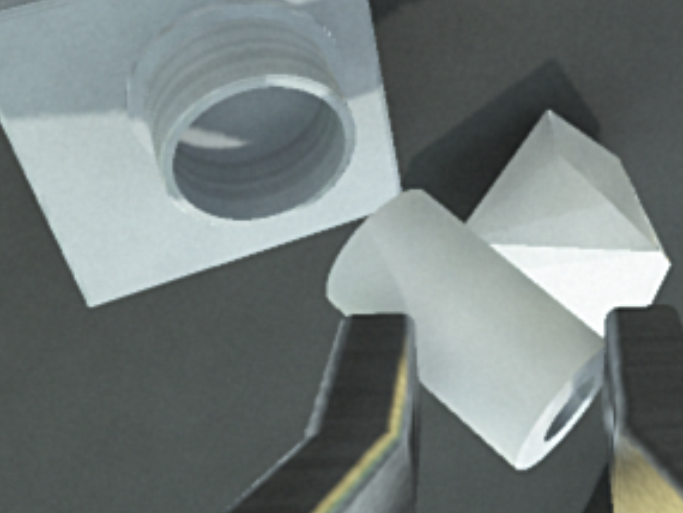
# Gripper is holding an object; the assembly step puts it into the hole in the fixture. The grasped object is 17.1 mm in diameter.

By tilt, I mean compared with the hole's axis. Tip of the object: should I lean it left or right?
Right.

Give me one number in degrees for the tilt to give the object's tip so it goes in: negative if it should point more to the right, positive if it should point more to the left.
-25°

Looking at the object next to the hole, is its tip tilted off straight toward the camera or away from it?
Its tip is tilted off toward the camera.

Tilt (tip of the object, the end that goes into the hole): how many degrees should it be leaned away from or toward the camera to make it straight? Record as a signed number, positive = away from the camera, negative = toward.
16°

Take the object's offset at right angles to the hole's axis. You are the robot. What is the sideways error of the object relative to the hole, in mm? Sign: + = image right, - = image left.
+9 mm

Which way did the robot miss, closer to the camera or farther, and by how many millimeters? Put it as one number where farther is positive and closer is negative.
+7 mm

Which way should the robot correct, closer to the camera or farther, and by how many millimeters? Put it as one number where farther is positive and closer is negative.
-7 mm
